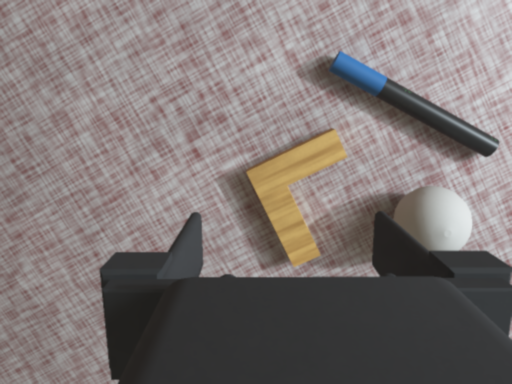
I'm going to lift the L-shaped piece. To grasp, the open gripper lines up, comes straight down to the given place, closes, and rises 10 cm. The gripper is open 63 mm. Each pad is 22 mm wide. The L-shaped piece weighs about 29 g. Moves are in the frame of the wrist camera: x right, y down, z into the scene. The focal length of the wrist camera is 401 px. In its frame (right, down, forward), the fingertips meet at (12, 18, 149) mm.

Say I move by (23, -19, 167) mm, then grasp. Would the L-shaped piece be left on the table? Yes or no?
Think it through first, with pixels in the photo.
Open fingertips: (259, 190) and (339, 190)
Their height above the table: 12 mm
Way in: a finger hits the L-shaped piece at (257, 179).
Answer: Yes

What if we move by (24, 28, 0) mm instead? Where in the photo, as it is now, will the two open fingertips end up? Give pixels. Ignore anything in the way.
(266, 316) and (436, 315)

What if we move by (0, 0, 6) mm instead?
(204, 238) and (368, 237)

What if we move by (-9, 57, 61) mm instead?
(201, 334) and (321, 334)

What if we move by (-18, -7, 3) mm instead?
(157, 219) and (323, 218)
